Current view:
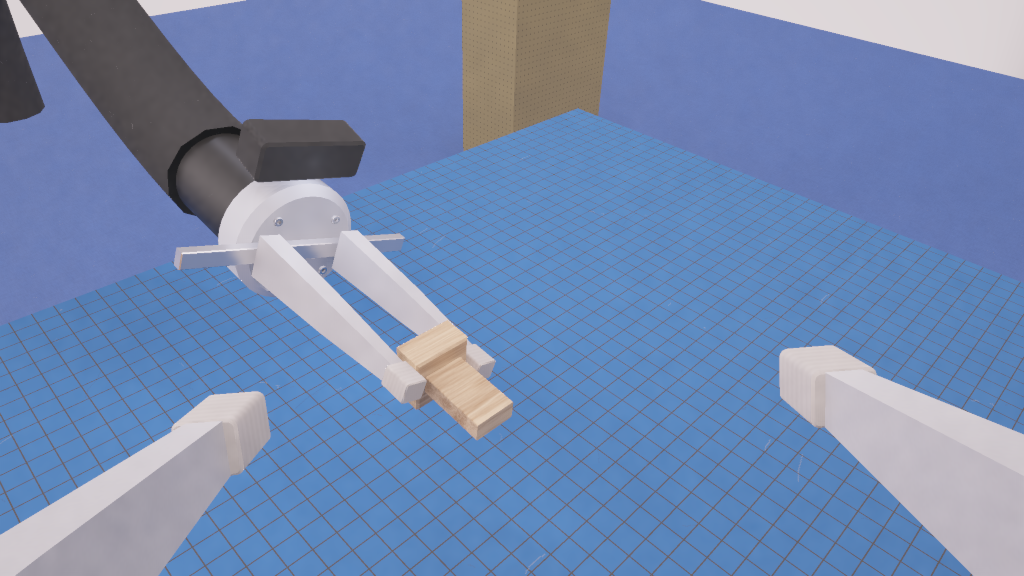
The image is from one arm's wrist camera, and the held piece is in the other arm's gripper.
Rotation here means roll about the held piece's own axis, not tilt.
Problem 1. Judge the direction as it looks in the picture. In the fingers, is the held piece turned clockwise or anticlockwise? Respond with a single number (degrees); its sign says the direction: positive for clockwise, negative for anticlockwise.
-20
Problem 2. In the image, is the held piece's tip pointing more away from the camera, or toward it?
toward
